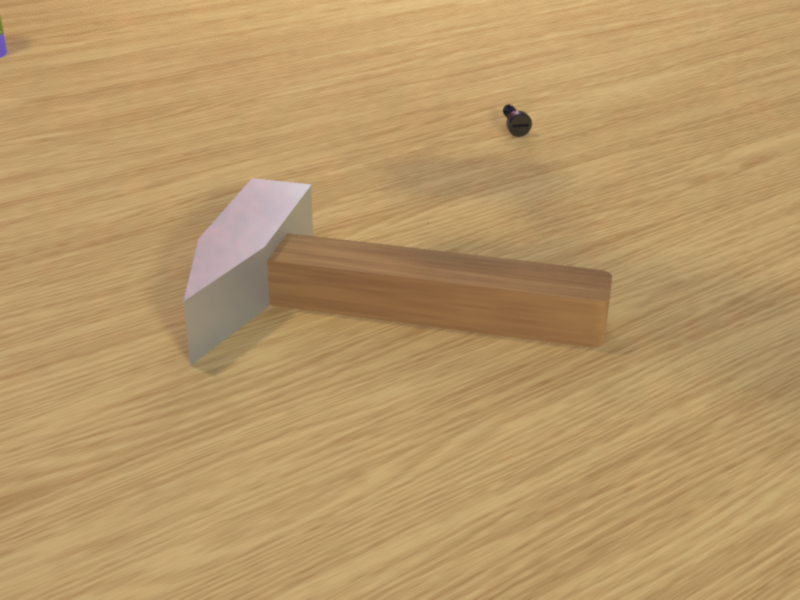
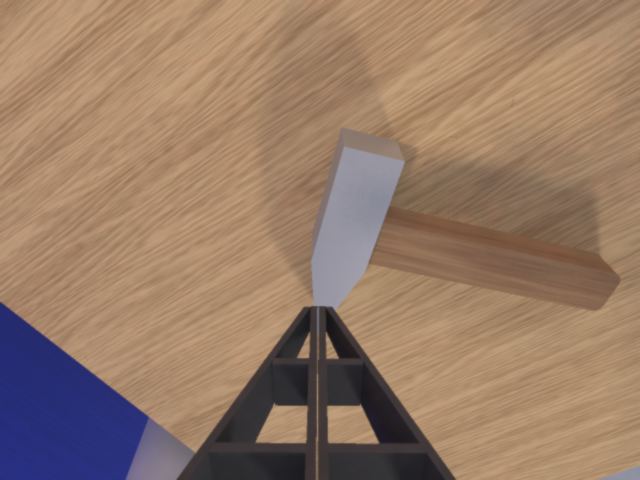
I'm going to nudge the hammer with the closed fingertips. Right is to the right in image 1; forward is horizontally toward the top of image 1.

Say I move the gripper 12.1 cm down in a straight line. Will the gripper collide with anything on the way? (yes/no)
no
